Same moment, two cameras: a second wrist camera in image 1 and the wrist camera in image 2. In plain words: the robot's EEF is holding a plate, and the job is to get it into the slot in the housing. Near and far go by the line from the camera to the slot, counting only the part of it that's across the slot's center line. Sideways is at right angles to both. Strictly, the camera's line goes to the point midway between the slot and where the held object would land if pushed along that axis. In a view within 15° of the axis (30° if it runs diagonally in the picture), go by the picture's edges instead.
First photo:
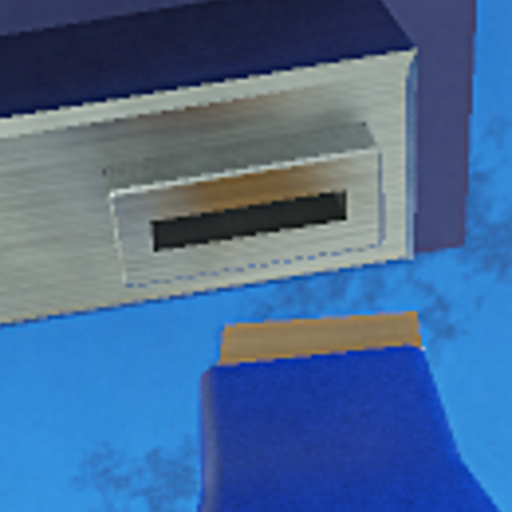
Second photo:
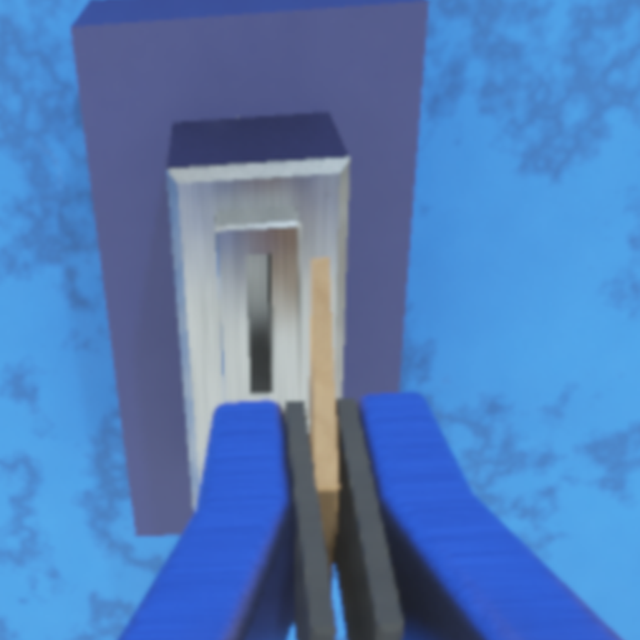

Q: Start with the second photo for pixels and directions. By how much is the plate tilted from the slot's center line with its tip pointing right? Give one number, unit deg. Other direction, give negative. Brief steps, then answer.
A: Tip at x=318, y=325
30 mm back along its center line: x=321, y=477
If it were straight, that would be at x=344, y=438
The difference has a component of 27.7 px left
At about 8.86 px/mm, that's 27.7 / 8.86 = 3.1 mm
Its rear end leans asin(3.1 / 30) = 6° that way, so its tip points right
Answer: 6

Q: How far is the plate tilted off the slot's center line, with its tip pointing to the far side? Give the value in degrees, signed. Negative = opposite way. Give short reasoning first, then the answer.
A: Tip at x=318, y=325
30 mm back along its center line: x=321, y=477
If it were straight, that would be at x=344, y=438
The difference has a component of 37.5 px to the far side
At about 7.35 px/mm, that's 37.5 / 7.35 = 5.1 mm
Its rear end leans asin(5.1 / 30) = 10° that way, so its tip points to the near side
Answer: -10

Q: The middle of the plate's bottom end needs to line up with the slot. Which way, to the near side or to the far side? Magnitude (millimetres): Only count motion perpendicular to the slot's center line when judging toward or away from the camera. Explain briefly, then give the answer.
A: The second photo: tip at x=318, y=325, slot at x=260, y=327
The first photo: tip at x=319, y=326, slot at x=249, y=221
Let g be the gap along the axis, d the offset away from the second photo's camera, and s the offset to the right in the second photo
s ≈ 8.3 mm
In the second photo it looks 0.8 mm out along the axis: 0.41 g + 0.91 d - 0.06 s = 0.8
In the first photo it looks 13.4 mm out along the axis: 0.46 g - 0.05 d + 0.88 s = 13.4
Solving: g = 12.8 mm, d = -4.3 mm
Answer: 4.3 mm to the far side
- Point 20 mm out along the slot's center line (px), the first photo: x=277, y=308
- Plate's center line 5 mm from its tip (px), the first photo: x=319, y=348
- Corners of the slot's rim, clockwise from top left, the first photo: x=150, y=221, x=346, y=189, x=347, y=220, x=154, y=252
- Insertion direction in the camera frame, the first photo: [-0.09, -0.66, 0.74]
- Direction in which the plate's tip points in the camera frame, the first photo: [0.11, -0.62, 0.78]
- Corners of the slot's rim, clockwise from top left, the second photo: x=245, y=255, x=272, y=253, x=273, y=393, x=249, y=394
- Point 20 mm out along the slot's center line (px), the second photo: x=267, y=389
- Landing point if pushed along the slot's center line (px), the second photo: x=310, y=290
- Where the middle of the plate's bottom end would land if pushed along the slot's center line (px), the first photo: x=299, y=271
